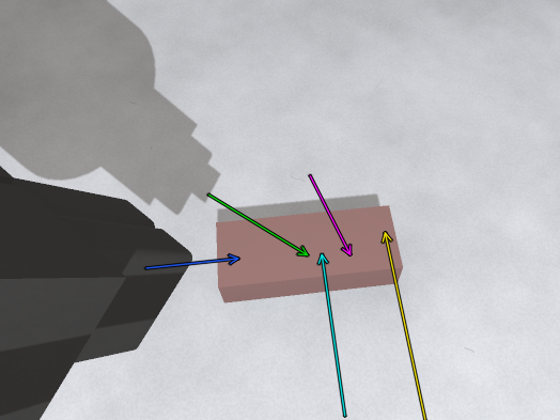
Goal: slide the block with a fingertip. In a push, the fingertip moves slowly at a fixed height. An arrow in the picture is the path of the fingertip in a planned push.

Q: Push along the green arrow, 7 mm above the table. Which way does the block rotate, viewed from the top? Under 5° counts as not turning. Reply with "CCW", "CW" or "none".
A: CCW
